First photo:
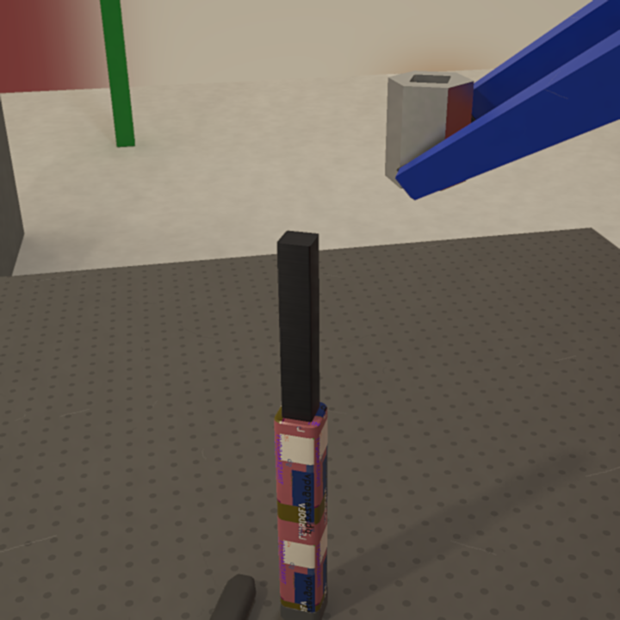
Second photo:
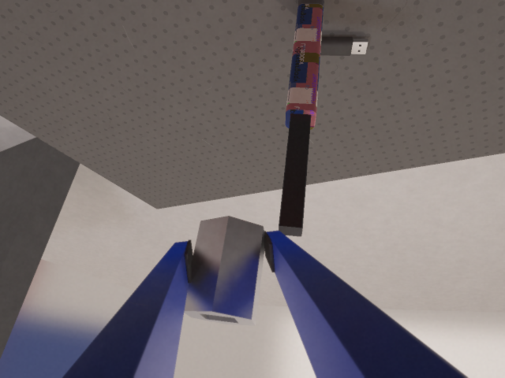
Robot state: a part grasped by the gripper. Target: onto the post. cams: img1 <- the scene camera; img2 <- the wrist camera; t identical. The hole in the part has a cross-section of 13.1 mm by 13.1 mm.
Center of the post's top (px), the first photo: (298, 238)
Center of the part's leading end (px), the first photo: (425, 178)
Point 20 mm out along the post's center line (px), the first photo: (297, 185)
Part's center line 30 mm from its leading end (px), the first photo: (429, 95)
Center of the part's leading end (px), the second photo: (234, 230)
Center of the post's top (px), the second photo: (290, 231)
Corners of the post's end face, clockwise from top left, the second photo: (278, 225), (302, 228), (301, 236), (278, 234)
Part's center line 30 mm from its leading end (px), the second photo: (222, 303)
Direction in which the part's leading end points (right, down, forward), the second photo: [0.13, -0.89, 0.44]
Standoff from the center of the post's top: 18.6 mm
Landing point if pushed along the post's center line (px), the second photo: (240, 191)
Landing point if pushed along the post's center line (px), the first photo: (422, 226)

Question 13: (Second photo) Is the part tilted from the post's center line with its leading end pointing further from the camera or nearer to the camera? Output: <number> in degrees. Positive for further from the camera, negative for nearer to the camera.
0

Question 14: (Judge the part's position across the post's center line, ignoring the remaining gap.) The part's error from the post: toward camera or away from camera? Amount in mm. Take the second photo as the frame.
Toward camera, 39.6 mm.

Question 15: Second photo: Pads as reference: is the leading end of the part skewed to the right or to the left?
Right
